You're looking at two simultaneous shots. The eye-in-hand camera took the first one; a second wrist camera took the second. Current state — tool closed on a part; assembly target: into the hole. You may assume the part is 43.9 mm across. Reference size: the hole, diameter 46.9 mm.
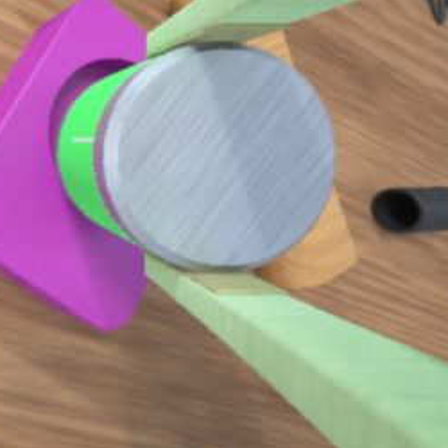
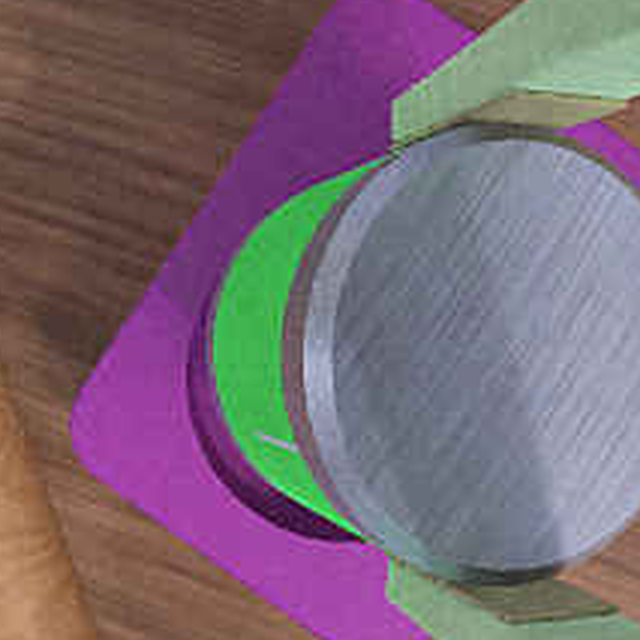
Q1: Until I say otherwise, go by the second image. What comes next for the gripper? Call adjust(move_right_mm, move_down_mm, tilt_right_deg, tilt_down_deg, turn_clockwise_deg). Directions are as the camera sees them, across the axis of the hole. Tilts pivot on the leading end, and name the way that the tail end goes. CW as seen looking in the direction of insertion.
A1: adjust(-1.0, 5.3, -18, 5, 0)
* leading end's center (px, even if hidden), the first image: x=131, y=152
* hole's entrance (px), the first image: x=119, y=136
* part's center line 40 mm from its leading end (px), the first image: x=208, y=156
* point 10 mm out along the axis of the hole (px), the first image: x=142, y=132
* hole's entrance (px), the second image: x=350, y=380
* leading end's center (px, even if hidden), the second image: x=361, y=347
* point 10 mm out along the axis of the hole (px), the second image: x=353, y=390
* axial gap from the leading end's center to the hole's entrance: 6.4 mm
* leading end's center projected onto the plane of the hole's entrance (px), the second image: x=359, y=342
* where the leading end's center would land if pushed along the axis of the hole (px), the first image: x=116, y=154
